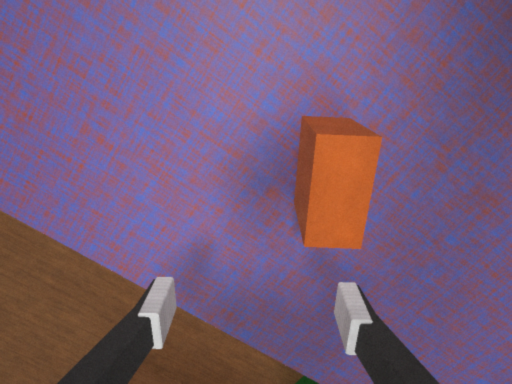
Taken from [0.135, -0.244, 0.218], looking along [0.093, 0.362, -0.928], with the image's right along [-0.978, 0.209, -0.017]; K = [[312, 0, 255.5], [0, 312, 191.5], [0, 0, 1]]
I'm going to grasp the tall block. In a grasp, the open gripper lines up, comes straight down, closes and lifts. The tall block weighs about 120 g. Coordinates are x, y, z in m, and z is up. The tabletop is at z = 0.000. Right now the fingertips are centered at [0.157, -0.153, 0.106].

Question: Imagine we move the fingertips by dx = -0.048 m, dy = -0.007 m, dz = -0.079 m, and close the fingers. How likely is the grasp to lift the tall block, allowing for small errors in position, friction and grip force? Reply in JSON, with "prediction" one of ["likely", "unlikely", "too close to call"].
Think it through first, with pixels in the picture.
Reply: Open fingertips: [273, 191] and [382, 194]
Their height above the table: 0.027 m
Way in: clear.
The fingers overlap it by 0.035 m from their tips.
Width at the pads: 0.032 m
Once gripped, the pads press on it head-on.
Weight: about 120 g
Center of mass: [328, 176], 0.012 m horizontally from the middle of where it's gripped
The pads can hold that.
Answer: {"prediction": "likely"}

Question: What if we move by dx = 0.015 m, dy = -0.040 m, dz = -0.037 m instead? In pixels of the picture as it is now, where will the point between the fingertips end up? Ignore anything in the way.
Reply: [211, 189]

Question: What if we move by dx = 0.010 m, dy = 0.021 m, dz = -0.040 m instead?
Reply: [248, 278]

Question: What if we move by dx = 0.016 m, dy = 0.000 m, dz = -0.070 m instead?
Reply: [233, 226]

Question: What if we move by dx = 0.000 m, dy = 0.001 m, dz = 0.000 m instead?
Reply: [256, 297]

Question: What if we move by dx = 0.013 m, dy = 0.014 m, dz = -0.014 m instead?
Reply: [236, 302]

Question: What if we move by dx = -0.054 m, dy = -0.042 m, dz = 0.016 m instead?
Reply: [387, 202]
